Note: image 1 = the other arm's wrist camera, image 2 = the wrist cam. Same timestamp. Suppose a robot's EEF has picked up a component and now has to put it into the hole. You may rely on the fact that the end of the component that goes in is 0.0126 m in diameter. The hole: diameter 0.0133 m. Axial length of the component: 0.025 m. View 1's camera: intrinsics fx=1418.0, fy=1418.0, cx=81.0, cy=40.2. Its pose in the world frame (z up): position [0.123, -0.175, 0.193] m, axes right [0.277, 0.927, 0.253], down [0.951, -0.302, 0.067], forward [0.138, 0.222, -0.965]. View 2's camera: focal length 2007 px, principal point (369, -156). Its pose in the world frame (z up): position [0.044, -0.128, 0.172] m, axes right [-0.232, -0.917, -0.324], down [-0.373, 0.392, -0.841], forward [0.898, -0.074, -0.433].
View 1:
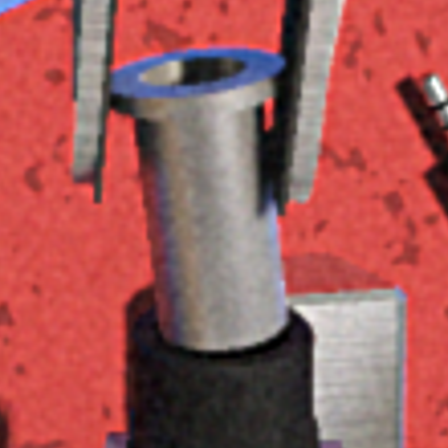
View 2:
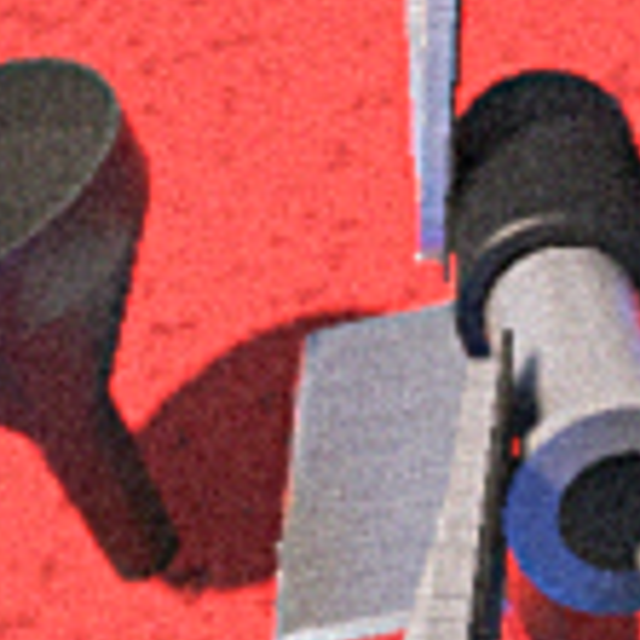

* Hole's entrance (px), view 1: (222, 327)
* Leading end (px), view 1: (223, 320)
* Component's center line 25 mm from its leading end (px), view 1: (193, 74)
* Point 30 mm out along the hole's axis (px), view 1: (223, 29)
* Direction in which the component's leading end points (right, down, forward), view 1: [0.13, 0.96, 0.23]
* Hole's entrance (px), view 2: (562, 313)
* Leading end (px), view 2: (563, 315)
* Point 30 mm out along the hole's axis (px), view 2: (590, 552)
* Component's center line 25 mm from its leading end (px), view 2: (626, 509)
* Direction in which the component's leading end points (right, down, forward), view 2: [-0.08, -0.31, 0.95]
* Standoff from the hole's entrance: 1 mm
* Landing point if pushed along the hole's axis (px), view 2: (562, 309)
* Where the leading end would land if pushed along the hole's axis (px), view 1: (223, 328)
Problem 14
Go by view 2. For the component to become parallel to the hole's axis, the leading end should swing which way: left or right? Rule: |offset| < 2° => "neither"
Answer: Right
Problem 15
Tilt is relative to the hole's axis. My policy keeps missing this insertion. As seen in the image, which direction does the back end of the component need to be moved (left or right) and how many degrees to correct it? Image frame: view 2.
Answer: Left, 6 degrees
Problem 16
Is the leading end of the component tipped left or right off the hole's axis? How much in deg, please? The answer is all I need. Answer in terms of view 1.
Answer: Right, 6°
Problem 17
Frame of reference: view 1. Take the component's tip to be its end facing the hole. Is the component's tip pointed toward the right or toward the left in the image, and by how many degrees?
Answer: Toward the right, 6°
